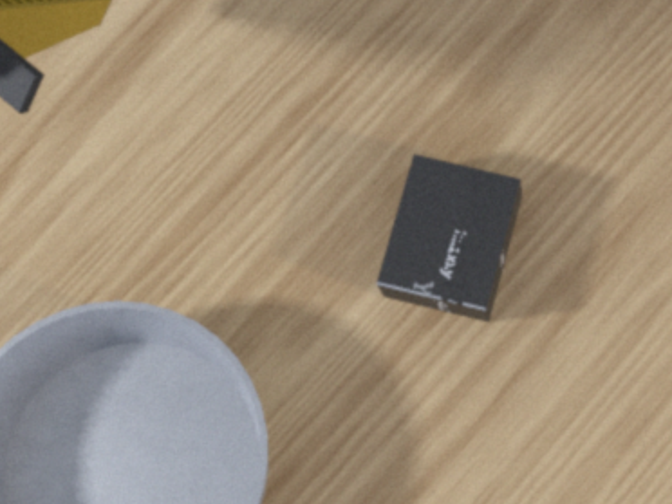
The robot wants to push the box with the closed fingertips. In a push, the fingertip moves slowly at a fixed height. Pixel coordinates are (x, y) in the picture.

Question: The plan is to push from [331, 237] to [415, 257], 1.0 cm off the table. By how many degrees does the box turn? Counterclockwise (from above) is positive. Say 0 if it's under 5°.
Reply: 12
